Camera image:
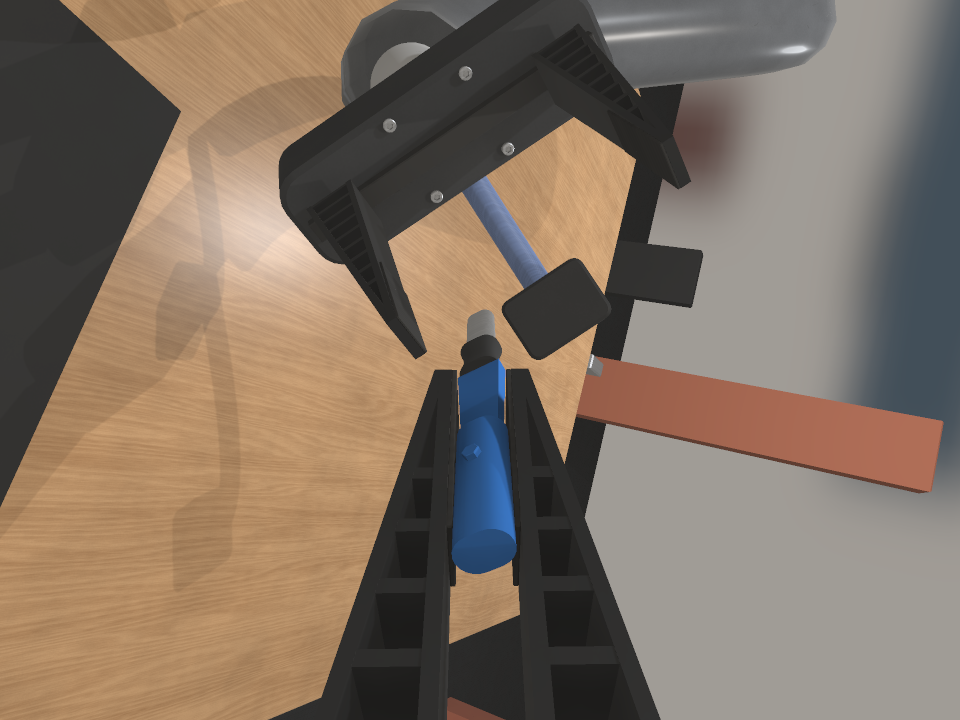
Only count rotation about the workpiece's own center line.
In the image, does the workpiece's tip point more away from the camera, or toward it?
away
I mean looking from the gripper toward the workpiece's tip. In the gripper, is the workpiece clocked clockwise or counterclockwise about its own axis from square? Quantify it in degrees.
27° counterclockwise
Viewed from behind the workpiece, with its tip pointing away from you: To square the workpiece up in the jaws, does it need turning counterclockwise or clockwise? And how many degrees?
27° clockwise
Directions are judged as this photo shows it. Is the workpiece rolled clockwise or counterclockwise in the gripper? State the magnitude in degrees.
27° counterclockwise
